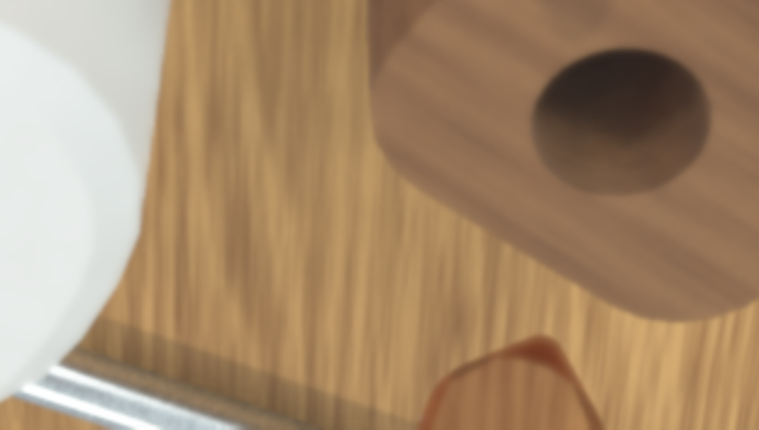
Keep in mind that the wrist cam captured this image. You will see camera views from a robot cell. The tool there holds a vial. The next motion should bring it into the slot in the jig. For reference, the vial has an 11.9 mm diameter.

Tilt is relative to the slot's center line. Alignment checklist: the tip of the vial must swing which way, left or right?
left
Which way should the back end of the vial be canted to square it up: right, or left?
It should be canted right.
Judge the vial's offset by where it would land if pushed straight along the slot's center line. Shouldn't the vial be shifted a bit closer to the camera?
Yes
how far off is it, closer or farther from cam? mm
farther, 4.5 mm
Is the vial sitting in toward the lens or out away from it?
out
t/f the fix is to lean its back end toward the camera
false
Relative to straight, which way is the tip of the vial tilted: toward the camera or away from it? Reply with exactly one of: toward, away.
away
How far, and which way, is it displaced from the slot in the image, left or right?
8.4 mm left
